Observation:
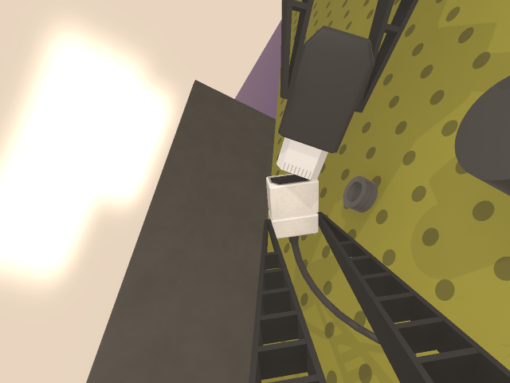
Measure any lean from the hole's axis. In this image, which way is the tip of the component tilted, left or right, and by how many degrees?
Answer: Left, 18 degrees
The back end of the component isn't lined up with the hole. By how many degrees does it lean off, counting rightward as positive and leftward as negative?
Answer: +18°
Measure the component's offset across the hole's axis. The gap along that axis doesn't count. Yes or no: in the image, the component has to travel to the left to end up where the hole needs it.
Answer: Yes
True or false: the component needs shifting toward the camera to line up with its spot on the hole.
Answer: False
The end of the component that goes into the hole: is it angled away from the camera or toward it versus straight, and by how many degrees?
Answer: Away from the camera, 6°
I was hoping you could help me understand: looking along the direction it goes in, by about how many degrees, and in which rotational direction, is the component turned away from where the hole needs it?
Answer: 23° clockwise
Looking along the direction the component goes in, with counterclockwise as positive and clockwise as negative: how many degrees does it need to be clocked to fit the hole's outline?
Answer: 23°
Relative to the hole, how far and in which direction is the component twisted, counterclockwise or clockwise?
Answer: It's twisted 23° clockwise.
